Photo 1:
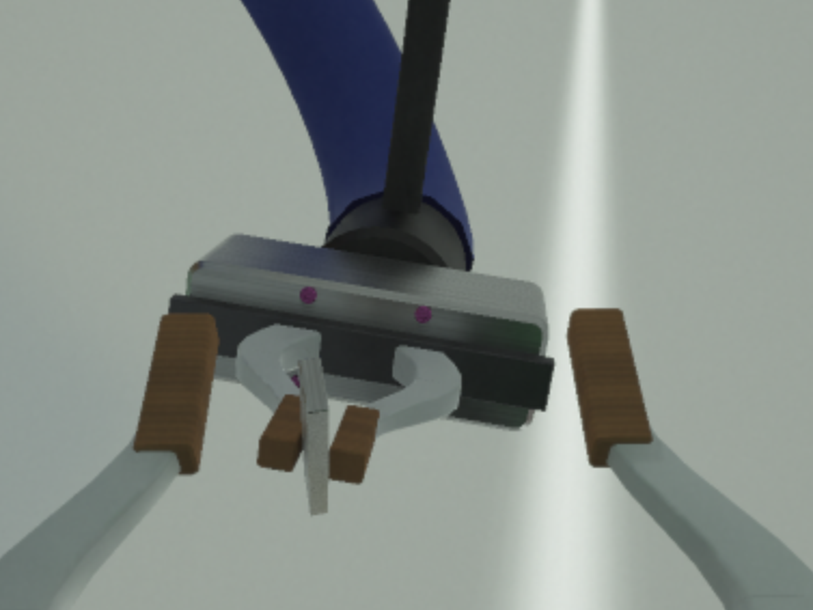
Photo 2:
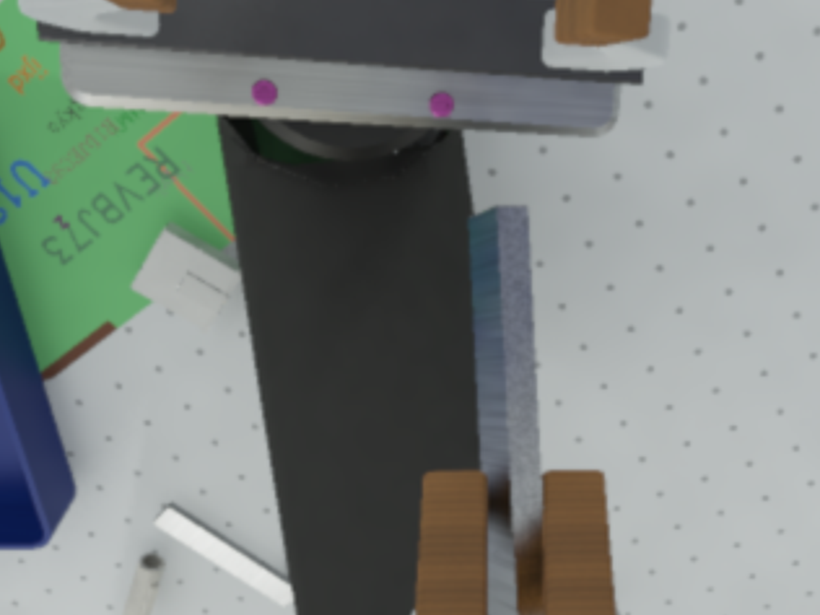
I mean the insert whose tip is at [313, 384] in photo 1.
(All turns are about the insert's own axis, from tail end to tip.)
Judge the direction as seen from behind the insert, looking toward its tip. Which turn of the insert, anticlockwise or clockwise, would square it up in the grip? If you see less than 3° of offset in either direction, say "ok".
Anticlockwise

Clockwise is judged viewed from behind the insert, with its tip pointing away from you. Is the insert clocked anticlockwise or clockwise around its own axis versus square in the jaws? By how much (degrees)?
Clockwise, 21°

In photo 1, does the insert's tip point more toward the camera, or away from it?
Toward
